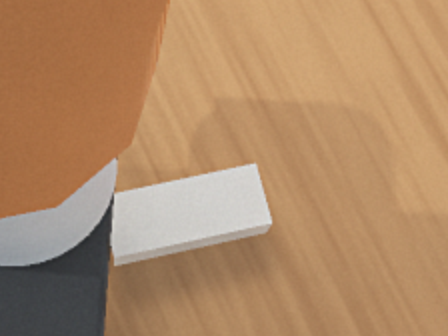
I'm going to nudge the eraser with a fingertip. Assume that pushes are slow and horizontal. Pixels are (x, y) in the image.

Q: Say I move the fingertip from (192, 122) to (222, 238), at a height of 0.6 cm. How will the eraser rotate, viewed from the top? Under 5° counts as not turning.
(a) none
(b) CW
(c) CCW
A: b
